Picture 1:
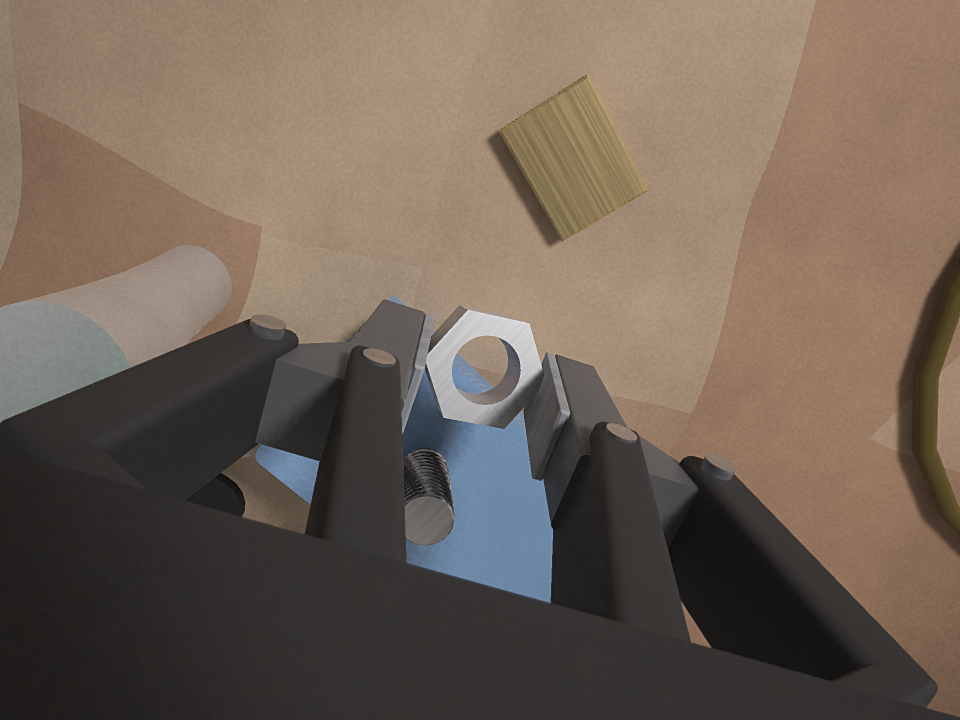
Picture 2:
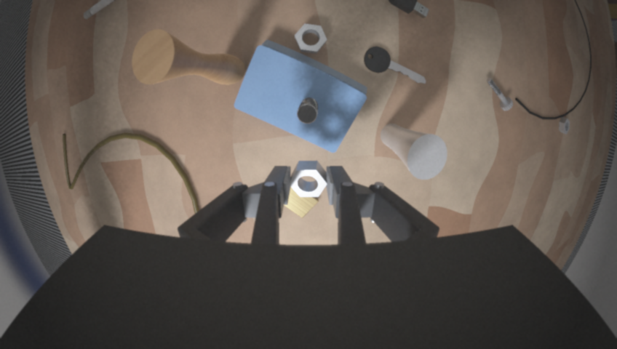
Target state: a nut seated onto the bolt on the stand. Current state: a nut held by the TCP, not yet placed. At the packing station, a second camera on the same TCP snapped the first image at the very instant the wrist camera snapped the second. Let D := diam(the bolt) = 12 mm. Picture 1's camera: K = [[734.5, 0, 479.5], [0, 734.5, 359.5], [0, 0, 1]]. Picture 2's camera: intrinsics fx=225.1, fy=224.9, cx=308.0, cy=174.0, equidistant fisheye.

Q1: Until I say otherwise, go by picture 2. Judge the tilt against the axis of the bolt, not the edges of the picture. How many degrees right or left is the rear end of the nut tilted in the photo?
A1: 2° left.
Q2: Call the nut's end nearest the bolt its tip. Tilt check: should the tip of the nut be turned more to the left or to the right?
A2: left
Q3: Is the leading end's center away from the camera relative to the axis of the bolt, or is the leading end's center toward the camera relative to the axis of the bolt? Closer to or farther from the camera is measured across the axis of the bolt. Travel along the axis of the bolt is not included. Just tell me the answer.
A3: Away
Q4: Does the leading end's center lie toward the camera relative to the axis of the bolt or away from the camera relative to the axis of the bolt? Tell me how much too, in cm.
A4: Away, 3.5 cm
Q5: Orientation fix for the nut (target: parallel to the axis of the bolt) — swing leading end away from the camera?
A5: Yes
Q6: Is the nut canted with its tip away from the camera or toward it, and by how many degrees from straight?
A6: Tip toward the camera, 8°
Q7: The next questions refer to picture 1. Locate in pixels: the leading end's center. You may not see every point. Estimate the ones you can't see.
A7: (476, 361)
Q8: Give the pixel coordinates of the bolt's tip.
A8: (426, 520)
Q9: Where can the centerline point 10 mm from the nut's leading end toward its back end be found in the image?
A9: (486, 370)
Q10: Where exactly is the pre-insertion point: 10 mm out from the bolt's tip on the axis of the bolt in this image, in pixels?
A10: (427, 545)
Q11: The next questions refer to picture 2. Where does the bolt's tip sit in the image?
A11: (307, 114)
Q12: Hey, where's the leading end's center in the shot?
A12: (309, 173)
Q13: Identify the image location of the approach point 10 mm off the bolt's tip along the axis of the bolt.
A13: (305, 118)
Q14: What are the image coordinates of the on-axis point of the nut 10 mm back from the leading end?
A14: (307, 183)
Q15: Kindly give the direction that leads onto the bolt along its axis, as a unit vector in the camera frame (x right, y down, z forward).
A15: [0.05, -0.47, 0.88]
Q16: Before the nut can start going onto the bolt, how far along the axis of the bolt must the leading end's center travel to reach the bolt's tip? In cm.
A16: 0.4 cm
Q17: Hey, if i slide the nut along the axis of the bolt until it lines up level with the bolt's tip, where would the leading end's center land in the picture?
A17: (309, 170)
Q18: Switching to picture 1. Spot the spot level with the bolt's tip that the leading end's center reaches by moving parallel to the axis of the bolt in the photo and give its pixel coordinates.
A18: (474, 355)
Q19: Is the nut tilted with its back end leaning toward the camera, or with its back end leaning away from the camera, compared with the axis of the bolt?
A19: Toward
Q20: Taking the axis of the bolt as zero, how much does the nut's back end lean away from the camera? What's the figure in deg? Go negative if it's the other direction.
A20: -6
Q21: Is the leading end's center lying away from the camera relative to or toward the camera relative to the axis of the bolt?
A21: Toward
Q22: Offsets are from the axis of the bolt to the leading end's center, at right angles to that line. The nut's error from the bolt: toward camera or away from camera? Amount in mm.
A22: Toward camera, 33 mm.
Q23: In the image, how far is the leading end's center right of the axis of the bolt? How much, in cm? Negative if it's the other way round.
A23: 1.4
